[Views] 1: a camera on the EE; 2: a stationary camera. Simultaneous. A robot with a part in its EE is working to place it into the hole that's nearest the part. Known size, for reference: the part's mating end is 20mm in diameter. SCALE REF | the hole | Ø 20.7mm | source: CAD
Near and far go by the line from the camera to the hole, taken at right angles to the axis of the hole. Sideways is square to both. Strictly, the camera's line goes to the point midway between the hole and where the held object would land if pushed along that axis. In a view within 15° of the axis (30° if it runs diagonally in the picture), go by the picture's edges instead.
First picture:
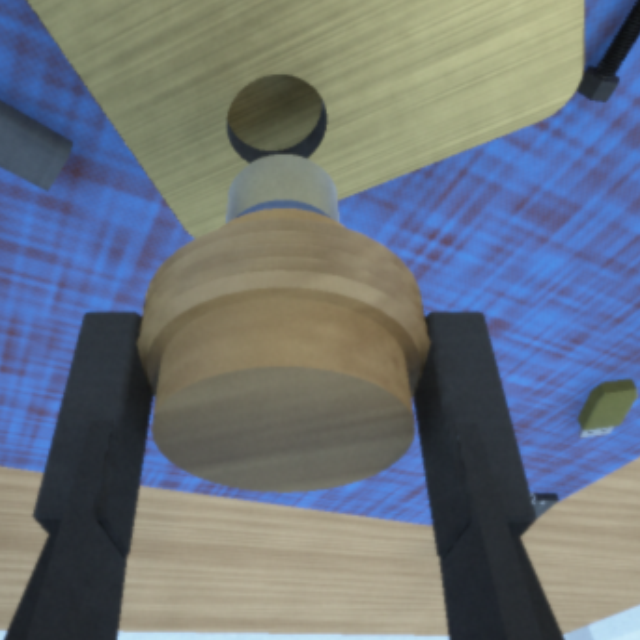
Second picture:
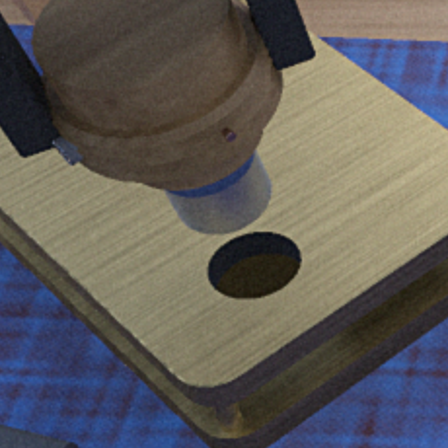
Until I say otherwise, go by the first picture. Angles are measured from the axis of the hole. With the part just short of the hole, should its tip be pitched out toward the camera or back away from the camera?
Back away from the camera
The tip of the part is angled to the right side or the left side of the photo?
It is angled to the right side.
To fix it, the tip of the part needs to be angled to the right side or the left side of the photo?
It needs to be angled to the left side.
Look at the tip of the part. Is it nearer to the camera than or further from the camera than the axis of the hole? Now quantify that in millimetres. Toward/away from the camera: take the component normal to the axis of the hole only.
further, 1.6 mm
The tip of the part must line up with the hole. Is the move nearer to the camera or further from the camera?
nearer
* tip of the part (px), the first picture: (282, 199)
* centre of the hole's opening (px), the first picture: (277, 125)
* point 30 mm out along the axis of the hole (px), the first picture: (292, 216)
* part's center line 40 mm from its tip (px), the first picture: (282, 381)
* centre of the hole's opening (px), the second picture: (254, 264)
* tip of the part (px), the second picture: (226, 199)
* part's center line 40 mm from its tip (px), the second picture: (152, 59)
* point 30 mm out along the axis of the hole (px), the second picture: (219, 166)
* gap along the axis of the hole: 22.5 mm
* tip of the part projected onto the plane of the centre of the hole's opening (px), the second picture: (251, 271)
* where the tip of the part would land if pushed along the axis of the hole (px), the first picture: (272, 133)
